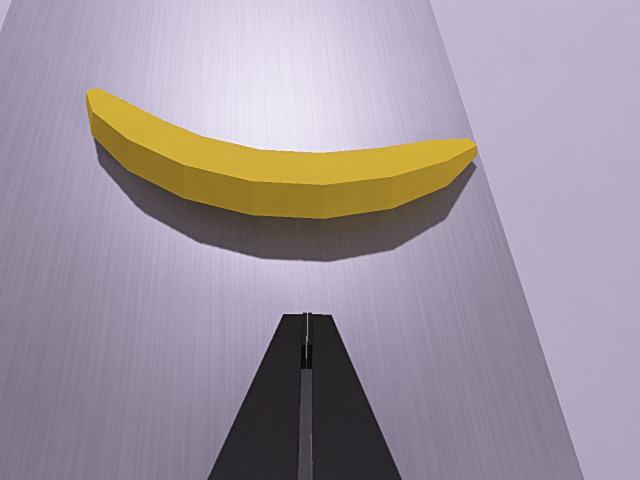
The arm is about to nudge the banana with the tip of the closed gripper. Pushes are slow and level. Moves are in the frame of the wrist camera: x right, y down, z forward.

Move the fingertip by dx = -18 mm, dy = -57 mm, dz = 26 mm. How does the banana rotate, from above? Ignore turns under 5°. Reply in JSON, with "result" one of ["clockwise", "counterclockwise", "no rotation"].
{"result": "no rotation"}

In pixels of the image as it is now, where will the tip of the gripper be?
[266, 173]

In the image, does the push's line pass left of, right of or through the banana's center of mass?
Through it
